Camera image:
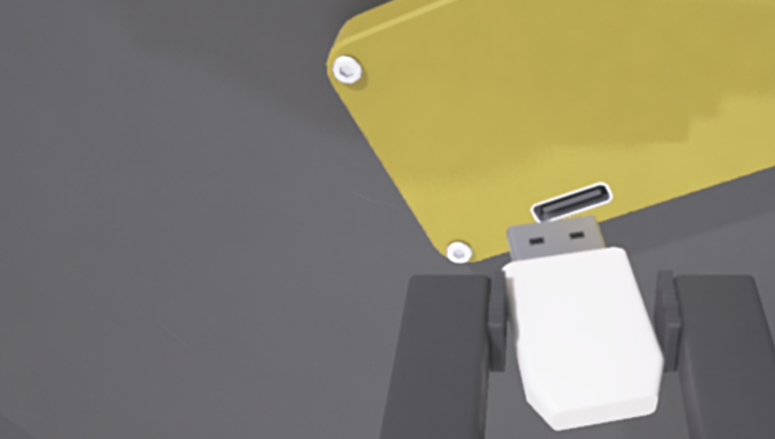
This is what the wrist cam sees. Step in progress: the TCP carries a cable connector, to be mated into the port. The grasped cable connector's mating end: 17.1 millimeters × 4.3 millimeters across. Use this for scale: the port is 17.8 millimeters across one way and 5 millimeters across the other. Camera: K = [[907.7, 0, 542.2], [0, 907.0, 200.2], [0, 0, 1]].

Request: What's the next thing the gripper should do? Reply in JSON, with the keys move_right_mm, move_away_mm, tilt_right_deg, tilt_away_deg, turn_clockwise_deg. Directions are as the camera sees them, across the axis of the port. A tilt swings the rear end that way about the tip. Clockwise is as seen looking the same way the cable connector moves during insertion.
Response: {"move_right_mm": 4.1, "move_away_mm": 16.0, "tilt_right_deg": -13, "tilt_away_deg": -10, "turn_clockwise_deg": -23}
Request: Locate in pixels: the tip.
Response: (551, 227)
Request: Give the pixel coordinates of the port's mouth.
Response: (571, 203)
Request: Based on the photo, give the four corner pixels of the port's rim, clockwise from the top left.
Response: (530, 207), (604, 182), (612, 199), (539, 223)
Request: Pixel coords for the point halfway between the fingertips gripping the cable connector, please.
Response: (581, 292)
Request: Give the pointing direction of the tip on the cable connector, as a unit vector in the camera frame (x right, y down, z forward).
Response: [-0.21, -0.71, 0.68]
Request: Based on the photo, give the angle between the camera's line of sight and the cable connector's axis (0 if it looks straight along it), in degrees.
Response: 49
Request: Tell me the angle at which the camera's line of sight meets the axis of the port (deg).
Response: 36
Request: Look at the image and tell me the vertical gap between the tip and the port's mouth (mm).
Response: 29.8
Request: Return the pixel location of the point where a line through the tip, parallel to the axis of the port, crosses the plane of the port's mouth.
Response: (552, 142)
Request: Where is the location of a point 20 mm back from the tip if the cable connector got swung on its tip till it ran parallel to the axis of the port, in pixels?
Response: (549, 298)
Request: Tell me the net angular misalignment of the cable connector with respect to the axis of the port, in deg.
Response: 17
